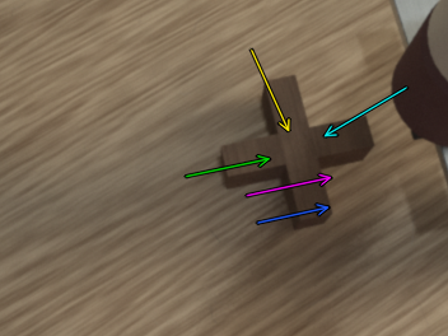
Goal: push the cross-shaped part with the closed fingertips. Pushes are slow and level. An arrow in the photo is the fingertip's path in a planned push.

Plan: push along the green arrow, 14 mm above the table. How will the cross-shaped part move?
It slides along with almost no turn.

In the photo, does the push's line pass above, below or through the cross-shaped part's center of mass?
Through it

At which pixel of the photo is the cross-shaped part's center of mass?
(294, 153)
